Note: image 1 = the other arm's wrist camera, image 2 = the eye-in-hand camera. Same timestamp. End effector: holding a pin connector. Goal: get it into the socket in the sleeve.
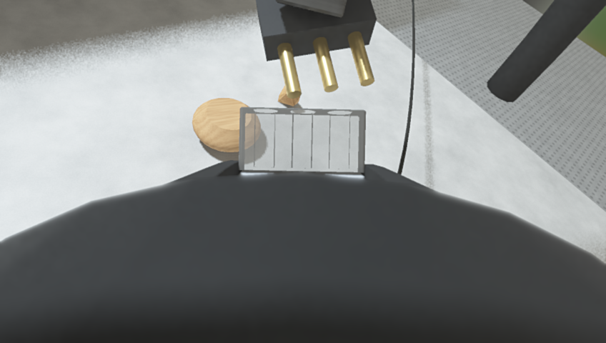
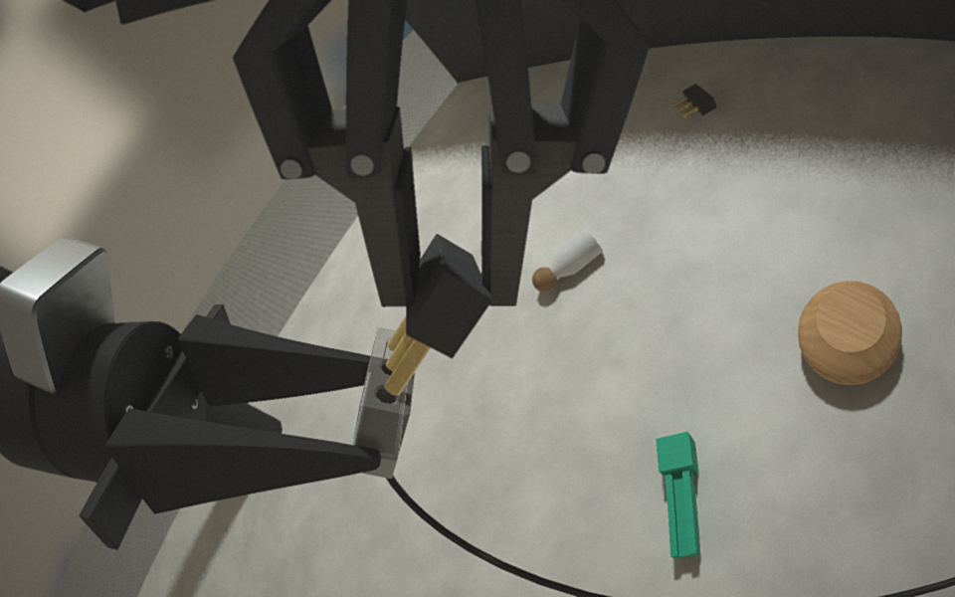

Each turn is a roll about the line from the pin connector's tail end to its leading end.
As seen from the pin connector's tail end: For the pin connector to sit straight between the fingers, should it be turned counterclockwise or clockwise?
clockwise
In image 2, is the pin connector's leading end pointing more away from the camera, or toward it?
away
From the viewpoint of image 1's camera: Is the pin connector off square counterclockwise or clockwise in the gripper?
clockwise
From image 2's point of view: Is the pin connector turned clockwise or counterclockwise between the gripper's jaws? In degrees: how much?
counterclockwise, 9 degrees
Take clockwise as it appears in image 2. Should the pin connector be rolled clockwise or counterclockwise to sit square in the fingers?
clockwise
